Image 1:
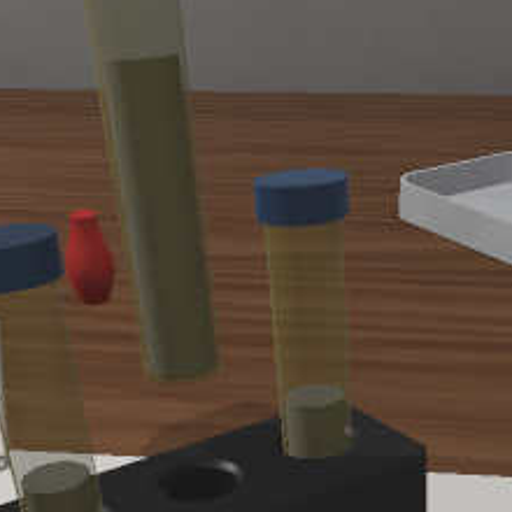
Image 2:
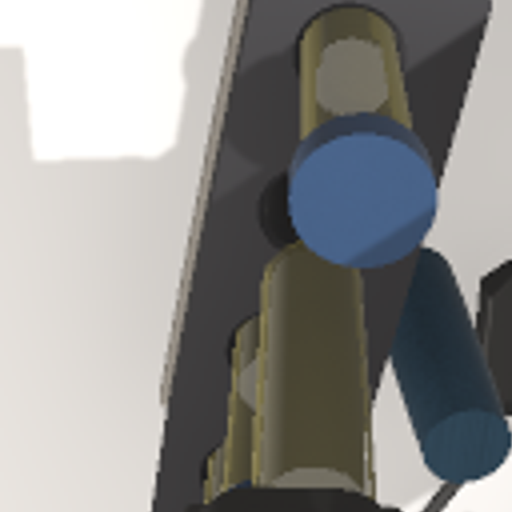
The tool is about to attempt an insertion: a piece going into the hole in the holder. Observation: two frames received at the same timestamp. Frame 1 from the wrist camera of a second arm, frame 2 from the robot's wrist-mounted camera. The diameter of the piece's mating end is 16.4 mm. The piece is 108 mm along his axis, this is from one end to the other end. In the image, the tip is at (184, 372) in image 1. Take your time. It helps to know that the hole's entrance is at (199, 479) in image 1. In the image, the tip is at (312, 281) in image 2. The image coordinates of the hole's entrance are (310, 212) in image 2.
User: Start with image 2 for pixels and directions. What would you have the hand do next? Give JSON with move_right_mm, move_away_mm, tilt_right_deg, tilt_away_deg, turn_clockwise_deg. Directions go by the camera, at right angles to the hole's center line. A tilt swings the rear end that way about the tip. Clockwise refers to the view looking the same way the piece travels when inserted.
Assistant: {"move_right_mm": -0.2, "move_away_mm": -0.2, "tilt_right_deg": 0, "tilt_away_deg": 0, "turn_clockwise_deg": 0}
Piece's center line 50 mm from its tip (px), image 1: (148, 115)
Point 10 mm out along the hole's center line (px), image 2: (310, 237)
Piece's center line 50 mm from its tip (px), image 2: (313, 463)
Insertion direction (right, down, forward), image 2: [0.02, -0.60, 0.80]
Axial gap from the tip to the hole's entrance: 25.9 mm
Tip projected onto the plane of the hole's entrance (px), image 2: (311, 213)
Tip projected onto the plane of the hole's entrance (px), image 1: (199, 480)
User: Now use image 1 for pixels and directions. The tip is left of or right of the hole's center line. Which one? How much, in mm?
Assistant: 0.0 mm
